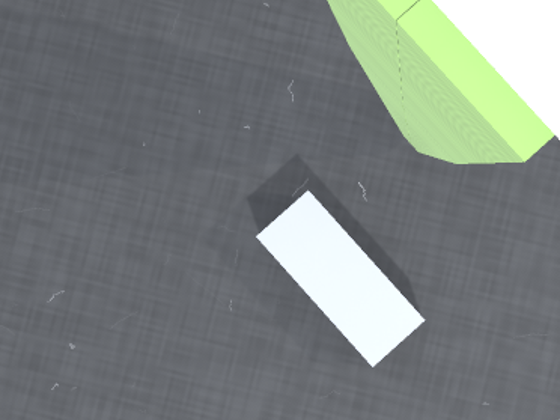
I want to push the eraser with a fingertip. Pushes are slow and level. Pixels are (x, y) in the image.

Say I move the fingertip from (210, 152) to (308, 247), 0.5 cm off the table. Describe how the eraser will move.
It slides along with almost no turn.
